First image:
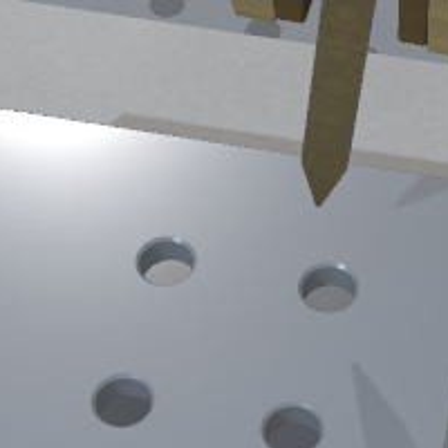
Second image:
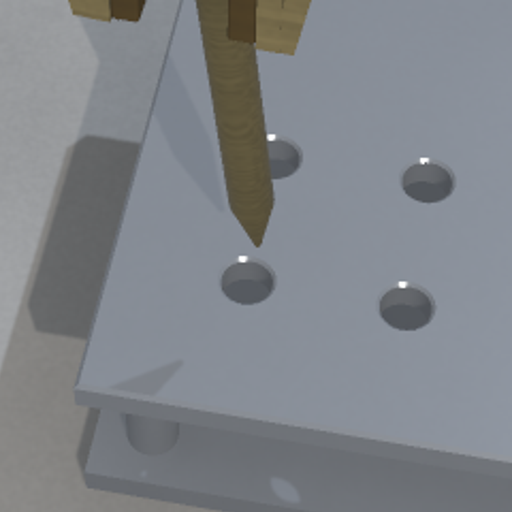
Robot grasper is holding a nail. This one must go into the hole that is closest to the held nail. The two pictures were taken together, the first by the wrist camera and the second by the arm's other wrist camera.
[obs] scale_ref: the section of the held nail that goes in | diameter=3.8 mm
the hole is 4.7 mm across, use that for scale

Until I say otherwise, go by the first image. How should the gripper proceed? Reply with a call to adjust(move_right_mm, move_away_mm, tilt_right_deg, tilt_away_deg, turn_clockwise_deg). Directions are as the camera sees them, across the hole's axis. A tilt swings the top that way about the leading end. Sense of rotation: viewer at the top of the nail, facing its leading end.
adjust(0.6, -2.3, -7, 2, 0)
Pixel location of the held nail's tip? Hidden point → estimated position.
[318, 204]
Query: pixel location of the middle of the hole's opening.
[328, 287]
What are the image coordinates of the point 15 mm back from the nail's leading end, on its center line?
[336, 83]
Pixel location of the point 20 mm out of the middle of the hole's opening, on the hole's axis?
[322, 132]
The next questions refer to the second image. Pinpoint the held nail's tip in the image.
[257, 244]
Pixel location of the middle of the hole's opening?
[247, 280]
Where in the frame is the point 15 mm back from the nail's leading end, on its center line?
[240, 122]
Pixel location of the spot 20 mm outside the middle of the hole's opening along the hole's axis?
[252, 132]
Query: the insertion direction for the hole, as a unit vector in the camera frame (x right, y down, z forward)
[0.00, 0.46, 0.89]
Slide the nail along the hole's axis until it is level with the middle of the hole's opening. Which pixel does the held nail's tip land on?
[255, 301]
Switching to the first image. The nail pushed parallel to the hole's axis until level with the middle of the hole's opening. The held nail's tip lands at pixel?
[321, 265]
